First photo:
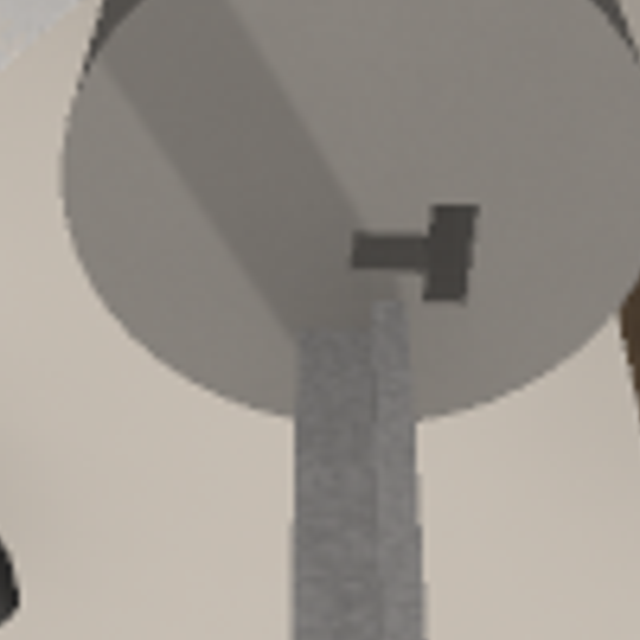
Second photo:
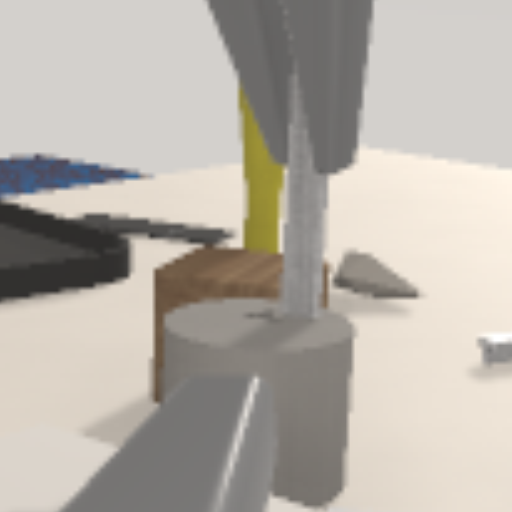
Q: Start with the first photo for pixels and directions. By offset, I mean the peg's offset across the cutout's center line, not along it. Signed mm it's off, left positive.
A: 5.2 mm
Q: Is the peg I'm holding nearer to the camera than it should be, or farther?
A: It's farther than it should be.
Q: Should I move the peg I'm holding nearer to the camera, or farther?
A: I should move it nearer.
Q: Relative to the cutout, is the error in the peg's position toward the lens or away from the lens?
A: Away from the lens
